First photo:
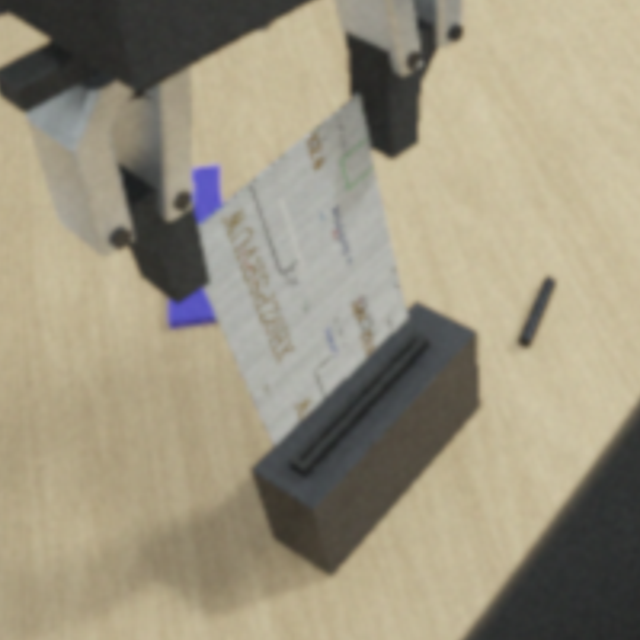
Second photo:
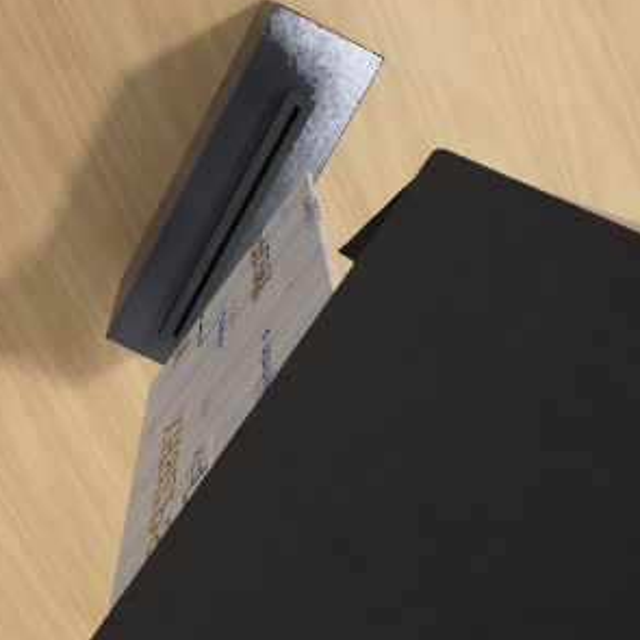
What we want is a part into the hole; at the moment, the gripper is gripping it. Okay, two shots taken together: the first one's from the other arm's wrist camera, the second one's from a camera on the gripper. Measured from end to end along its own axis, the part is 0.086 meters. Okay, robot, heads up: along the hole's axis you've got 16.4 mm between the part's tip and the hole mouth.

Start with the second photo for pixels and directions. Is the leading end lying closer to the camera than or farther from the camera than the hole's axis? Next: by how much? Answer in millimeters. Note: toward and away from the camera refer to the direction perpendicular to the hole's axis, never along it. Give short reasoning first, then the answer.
The second photo: leading end at [225, 285], hole at [233, 226]
The first photo: leading end at [342, 379], hole at [361, 396]
Let g be the gap along the axis, d the offset away from the second photo's camera, and s the offset to the right in the second photo
s ≈ -2.9 mm
In the second photo it looks 10.8 mm out along the axis: 0.27 g + 0.96 d + 0.03 s = 10.8
In the first photo it looks 5.6 mm out along the axis: 0.62 g - 0.76 d - 0.18 s = 5.6
Solving: g = 16.4 mm, d = 6.7 mm
So: 6.7 mm farther
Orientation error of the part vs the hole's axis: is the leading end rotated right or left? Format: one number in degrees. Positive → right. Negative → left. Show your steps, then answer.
Leading end at [225, 285]
50 mm back along its center line: [218, 438]
If it were straight, that would be at [234, 407]
The difference has a component of 19.4 px left
At about 7.35 px/mm, that's 19.4 / 7.35 = 2.6 mm
Its tail end leans asin(2.6 / 50) = 3° that way, so its leading end points right
So: +3
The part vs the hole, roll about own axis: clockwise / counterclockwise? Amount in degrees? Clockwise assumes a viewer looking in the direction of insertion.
6° clockwise
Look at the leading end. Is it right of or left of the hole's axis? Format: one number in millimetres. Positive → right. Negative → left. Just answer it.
-2.9
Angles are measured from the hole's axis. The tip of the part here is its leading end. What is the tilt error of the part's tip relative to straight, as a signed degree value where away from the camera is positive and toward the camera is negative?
-5°
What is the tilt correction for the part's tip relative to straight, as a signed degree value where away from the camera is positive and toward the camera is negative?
+5°
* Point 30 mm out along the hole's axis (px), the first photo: [349, 328]
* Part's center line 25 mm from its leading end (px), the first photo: [324, 326]
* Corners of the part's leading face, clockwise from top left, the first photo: [276, 440], [402, 319], [404, 320], [278, 442]
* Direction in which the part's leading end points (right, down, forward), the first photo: [0.09, 0.66, 0.74]
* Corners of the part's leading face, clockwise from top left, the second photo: [301, 175], [305, 177], [156, 383], [153, 381]
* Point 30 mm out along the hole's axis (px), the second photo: [239, 272]
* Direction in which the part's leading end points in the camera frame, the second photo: [0.10, -0.38, 0.92]
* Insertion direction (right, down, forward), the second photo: [0.06, -0.28, 0.96]
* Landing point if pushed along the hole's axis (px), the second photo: [223, 259]
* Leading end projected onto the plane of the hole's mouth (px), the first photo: [348, 415]
